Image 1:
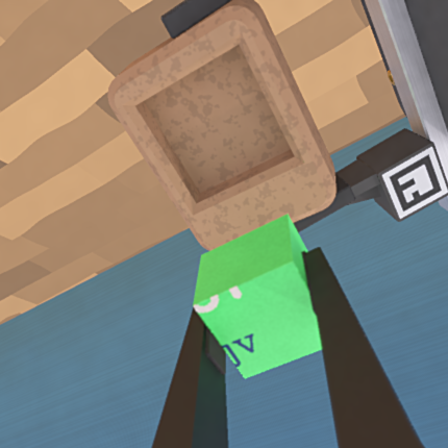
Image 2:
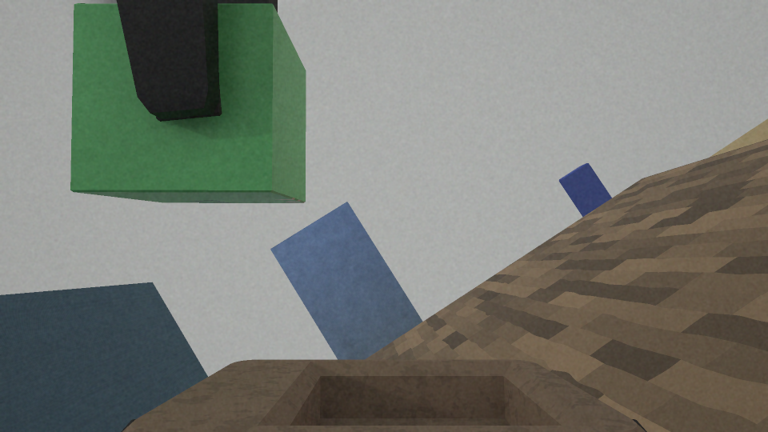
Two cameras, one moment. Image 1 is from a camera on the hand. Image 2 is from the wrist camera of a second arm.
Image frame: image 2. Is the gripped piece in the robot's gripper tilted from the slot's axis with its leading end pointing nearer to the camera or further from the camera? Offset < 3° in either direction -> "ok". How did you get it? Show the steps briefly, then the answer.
If it were straight, the gripped piece would be seen about 99° from end-on
It's seen about 93° from end-on
Its back end leans 99 - 93 = 6° nearer to the camera, so its leading end points further from the camera
Final answer: Further
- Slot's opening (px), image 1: [214, 134]
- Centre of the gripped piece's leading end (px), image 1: [265, 271]
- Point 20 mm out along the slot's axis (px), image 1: [201, 165]
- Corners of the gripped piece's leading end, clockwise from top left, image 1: [201, 254], [287, 213], [327, 288], [246, 322]
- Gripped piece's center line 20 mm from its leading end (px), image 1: [266, 320]
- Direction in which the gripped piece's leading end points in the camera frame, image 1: [0.06, -0.58, 0.81]
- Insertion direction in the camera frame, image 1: [0.14, -0.61, 0.78]
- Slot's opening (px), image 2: [418, 384]
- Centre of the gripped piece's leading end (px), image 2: [208, 198]
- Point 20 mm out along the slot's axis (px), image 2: [417, 237]
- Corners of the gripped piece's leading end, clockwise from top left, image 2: [70, 192], [271, 192], [305, 203], [164, 203]
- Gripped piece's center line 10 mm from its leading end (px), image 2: [209, 126]
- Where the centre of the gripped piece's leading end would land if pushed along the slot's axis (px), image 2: [199, 388]
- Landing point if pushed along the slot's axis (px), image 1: [271, 222]
